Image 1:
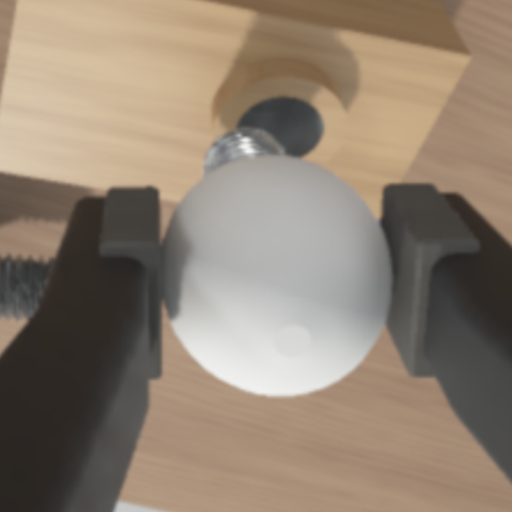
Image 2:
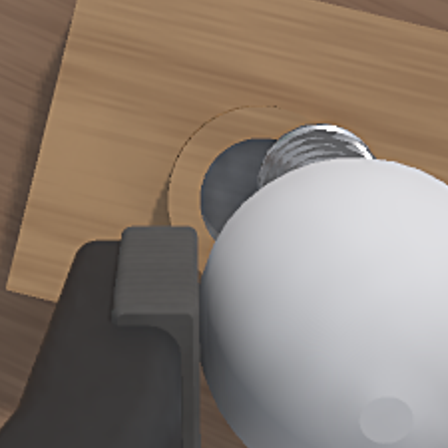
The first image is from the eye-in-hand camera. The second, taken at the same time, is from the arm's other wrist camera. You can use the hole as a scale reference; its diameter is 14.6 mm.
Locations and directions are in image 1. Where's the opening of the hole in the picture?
(279, 131)

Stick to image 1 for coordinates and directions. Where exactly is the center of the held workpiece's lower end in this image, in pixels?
(244, 165)

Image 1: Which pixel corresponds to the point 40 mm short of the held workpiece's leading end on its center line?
(284, 313)

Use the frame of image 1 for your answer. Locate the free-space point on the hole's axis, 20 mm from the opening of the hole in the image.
(298, 222)

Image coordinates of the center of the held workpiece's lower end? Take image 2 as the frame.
(318, 178)

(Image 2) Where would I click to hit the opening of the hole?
(261, 200)

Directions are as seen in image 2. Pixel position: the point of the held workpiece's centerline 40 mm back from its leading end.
(375, 382)

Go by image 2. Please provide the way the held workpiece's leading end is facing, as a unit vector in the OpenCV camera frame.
[0.00, -0.26, 0.97]

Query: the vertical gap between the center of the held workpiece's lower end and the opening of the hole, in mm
5.1 mm

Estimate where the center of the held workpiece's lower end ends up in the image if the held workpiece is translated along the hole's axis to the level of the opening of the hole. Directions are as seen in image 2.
(313, 175)

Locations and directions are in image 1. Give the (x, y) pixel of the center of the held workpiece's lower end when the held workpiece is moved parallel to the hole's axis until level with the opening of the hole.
(241, 144)

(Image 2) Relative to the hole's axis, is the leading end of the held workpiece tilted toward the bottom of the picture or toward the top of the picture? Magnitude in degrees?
up, 19°

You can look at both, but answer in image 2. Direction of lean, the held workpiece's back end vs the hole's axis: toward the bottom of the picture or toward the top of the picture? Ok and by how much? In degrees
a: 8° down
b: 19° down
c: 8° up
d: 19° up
b

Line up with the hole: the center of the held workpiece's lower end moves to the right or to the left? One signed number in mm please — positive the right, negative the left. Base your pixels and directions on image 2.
-6.1

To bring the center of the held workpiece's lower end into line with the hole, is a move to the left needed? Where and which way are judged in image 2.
yes

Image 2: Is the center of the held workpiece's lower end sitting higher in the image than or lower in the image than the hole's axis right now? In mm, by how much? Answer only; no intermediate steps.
higher, 2.9 mm

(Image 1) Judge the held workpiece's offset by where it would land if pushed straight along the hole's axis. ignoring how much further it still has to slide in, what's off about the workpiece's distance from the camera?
it's too far
